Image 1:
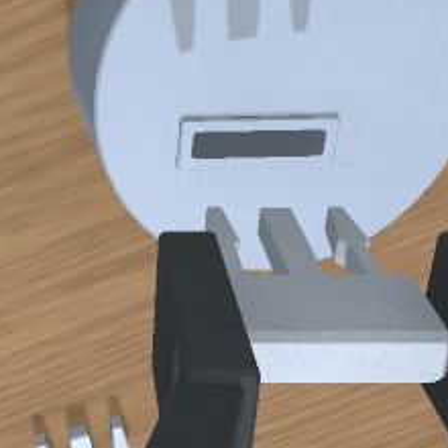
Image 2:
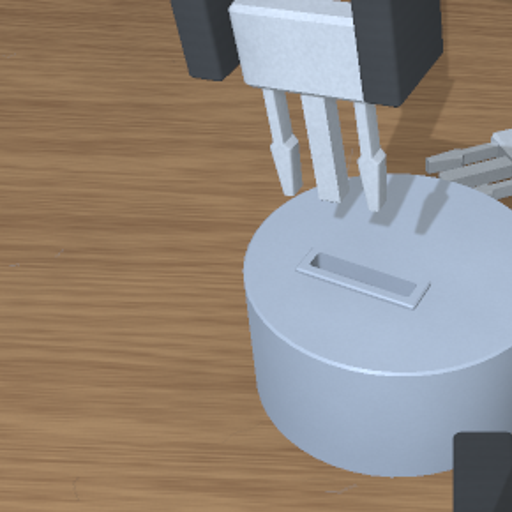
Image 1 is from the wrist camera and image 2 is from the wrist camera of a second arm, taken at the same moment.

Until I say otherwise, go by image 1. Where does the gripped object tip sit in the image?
(273, 219)

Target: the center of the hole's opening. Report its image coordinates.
(259, 144)

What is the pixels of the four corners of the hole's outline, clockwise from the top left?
(193, 132), (327, 129), (322, 155), (190, 159)

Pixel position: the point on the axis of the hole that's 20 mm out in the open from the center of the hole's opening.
(299, 191)

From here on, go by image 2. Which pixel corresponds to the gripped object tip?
(335, 197)

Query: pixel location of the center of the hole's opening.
(363, 274)

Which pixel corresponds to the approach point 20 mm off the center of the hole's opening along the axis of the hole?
(362, 198)

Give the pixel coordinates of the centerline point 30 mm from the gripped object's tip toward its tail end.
(311, 52)

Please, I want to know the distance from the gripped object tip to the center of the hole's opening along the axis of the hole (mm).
21.4 mm

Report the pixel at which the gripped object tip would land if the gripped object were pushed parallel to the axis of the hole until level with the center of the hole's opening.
(337, 279)

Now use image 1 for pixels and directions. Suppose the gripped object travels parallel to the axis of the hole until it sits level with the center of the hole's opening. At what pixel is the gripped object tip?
(233, 165)

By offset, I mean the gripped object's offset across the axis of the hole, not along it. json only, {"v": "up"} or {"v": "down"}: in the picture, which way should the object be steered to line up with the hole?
{"v": "up"}

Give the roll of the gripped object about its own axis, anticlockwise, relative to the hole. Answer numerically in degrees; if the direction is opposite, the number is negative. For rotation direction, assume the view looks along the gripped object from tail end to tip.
+2

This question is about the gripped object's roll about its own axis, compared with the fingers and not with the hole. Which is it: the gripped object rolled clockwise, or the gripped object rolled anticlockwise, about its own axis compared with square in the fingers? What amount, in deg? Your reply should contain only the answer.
0°

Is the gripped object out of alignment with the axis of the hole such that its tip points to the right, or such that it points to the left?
Right

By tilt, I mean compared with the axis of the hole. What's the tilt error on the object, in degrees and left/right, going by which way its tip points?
7° right
